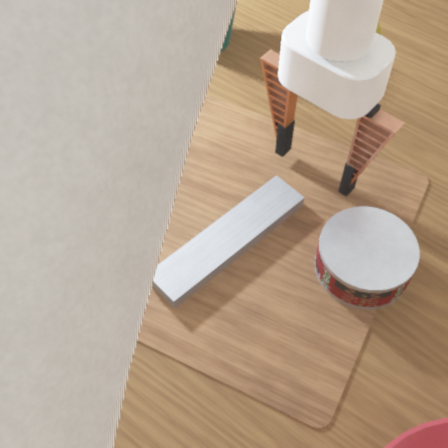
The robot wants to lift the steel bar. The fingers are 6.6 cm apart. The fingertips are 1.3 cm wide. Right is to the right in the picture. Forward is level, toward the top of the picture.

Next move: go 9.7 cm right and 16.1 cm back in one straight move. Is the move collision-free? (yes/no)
no
